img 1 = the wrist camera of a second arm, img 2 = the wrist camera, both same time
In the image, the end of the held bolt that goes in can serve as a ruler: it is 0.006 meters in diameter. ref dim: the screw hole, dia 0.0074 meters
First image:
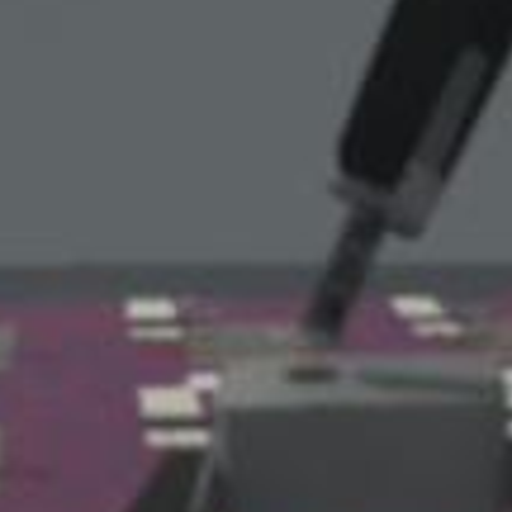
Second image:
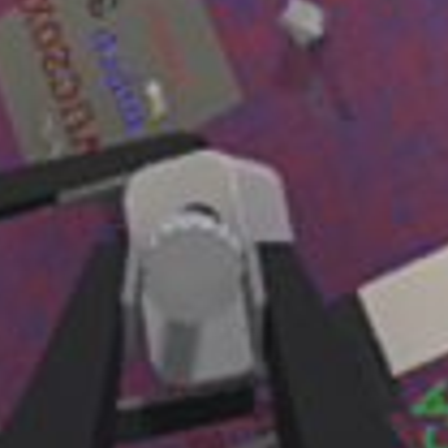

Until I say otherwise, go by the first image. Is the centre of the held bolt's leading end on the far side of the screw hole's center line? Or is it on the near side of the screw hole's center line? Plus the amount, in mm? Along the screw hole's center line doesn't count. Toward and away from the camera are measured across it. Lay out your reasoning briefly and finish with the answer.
The first image: tip at (317, 337), screw hole at (315, 373)
The second image: tip at (192, 227), screw hole at (197, 229)
Let g be the gap along the axis, d the offset away from the first image's camera, and s the offset to the right in the first image
s ≈ 0.4 mm
In the first image it looks 4.5 mm out along the axis: 0.96 g + 0.29 d = 4.5
In the second image it looks 0.8 mm out along the axis: 0.47 g - 0.82 d - 0.33 s = 0.8
Solving: g = 4.3 mm, d = 1.3 mm
Final answer: 1.3 mm to the far side

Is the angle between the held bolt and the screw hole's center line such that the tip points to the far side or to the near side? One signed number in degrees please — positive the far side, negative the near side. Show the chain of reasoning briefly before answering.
If it were straight, the held bolt would be seen about 74° from end-on
It's seen about 97° from end-on
Its tail end leans 97 - 74 = 23° to the far side, so its tip points to the near side
Final answer: -23

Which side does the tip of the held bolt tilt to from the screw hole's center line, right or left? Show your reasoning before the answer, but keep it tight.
Tip at (317, 337)
20 mm back along its center line: (378, 197)
If it were straight, that would be at (312, 182)
The difference has a component of 66.9 px right
At about 7.9 px/mm, that's 66.9 / 7.9 = 8.5 mm
Its tail end leans asin(8.5 / 20) = 25° that way, so its tip points left
Final answer: left
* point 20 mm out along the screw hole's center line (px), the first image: (310, 218)
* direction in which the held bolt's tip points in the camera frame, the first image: [-0.38, 0.92, -0.10]
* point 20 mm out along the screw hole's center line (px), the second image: (133, 220)
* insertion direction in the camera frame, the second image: [0.43, 0.07, 0.90]
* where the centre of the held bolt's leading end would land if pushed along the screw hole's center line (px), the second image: (204, 229)
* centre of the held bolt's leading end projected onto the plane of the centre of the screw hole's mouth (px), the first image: (318, 370)
